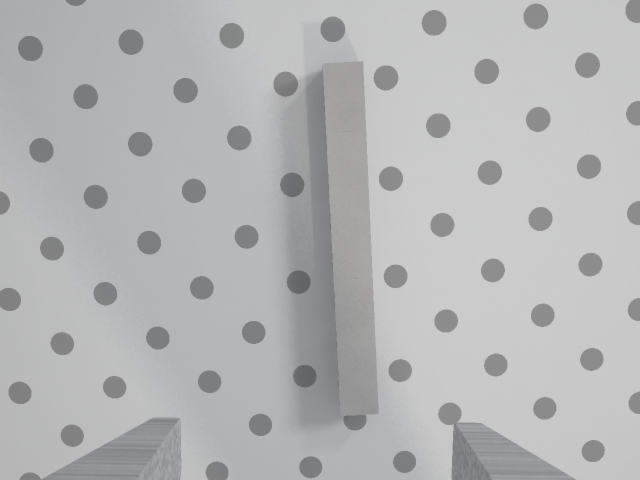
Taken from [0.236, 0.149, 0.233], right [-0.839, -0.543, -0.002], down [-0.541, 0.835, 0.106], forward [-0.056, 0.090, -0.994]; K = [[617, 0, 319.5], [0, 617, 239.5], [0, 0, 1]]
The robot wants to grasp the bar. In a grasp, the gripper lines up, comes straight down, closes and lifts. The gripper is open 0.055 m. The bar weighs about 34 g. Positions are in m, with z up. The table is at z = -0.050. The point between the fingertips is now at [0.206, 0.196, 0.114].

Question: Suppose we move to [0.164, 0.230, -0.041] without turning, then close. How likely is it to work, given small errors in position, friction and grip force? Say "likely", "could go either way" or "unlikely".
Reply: likely

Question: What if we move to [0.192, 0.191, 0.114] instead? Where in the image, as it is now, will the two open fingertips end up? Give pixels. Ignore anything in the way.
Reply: [252, 464] and [522, 468]
